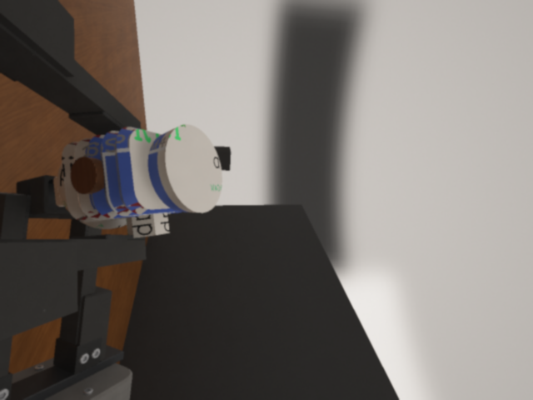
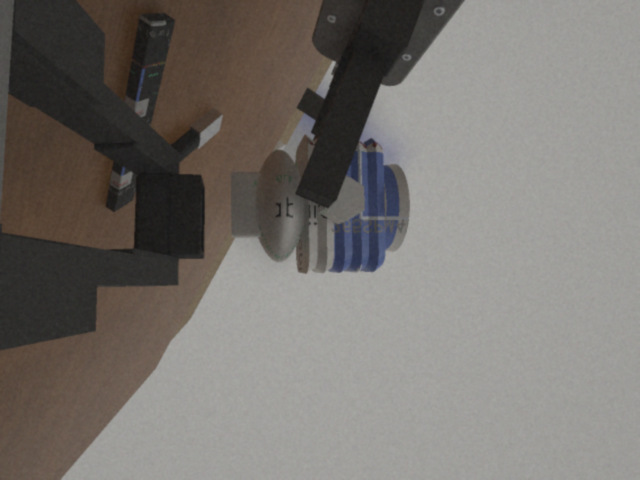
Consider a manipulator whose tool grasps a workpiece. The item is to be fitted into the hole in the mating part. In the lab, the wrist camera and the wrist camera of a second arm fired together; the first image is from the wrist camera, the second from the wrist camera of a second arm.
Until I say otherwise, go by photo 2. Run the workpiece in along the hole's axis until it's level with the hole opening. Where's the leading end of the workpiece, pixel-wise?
(203, 205)
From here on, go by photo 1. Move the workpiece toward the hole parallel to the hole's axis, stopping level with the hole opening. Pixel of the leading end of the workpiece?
(64, 195)
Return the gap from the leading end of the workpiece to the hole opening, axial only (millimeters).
11.4 mm
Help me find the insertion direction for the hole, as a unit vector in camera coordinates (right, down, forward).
[-0.92, 0.13, 0.38]
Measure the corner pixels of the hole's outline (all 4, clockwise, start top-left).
(48, 178), (96, 185), (97, 211), (48, 209)
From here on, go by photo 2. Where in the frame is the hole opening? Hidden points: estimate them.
(203, 218)
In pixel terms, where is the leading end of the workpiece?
(231, 205)
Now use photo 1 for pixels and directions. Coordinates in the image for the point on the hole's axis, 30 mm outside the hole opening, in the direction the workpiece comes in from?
(115, 188)
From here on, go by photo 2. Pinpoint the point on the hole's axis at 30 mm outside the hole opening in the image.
(276, 218)
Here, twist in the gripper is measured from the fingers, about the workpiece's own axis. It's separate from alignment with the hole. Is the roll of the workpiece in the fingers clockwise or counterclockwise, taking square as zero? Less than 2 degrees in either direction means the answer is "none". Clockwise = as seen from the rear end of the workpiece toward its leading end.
counterclockwise
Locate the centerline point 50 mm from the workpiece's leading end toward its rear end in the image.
(345, 207)
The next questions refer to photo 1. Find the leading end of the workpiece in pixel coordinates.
(79, 192)
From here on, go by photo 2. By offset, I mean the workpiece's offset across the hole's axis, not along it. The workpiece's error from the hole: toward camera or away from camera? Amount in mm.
Away from camera, 1.5 mm.
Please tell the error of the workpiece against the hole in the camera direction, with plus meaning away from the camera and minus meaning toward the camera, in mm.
+1.5 mm
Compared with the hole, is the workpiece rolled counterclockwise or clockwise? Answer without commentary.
counterclockwise
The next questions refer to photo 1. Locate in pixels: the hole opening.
(74, 196)
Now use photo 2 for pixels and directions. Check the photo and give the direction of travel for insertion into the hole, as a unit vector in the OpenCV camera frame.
[-0.98, 0.00, -0.22]
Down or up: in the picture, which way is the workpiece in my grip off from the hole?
up
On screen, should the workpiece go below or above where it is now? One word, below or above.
below
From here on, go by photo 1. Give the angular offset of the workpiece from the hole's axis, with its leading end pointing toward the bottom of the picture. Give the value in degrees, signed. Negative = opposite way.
0.0
